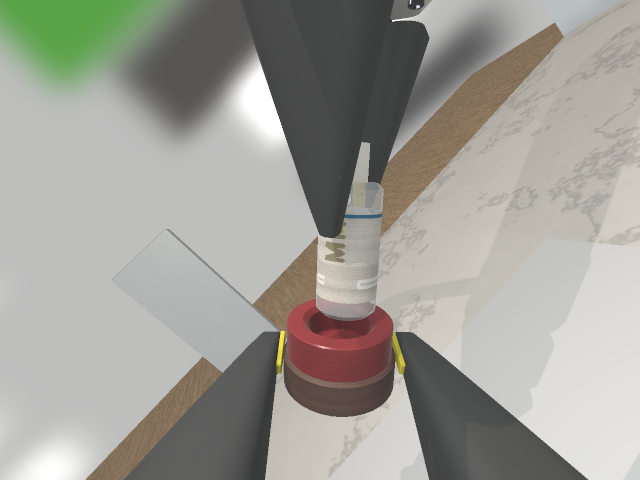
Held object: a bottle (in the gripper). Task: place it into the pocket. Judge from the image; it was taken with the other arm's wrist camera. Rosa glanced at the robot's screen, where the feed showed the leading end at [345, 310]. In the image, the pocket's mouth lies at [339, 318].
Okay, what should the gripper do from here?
Swing the bottle's tail end 5 degrees toward the camera, pivoting on its leading end. Move the bottle 1.8 mm left and 1.6 mm toward the camera. Then push it straight in.

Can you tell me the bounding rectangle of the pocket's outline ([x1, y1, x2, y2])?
[308, 304, 371, 335]

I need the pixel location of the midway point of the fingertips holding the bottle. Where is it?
[347, 225]

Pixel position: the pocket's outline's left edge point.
[308, 317]

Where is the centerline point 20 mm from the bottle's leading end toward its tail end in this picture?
[347, 255]

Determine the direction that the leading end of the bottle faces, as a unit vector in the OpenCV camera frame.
[-0.03, 0.98, 0.20]

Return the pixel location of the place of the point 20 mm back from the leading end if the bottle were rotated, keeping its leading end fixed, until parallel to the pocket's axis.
[346, 256]

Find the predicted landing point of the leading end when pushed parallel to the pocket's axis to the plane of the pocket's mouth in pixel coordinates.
[344, 316]

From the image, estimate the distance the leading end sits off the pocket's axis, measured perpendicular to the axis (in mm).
2.4
